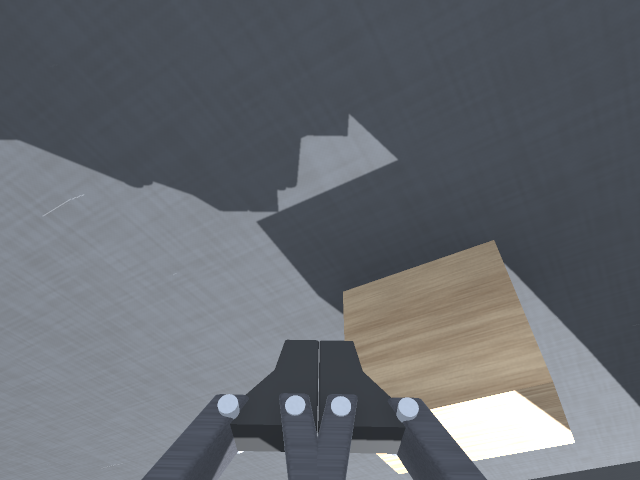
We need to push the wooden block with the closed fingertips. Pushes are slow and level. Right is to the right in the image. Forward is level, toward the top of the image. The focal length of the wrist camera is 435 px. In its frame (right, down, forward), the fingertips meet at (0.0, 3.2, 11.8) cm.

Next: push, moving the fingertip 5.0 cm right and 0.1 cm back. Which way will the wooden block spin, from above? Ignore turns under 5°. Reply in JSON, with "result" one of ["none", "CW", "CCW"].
{"result": "CW"}
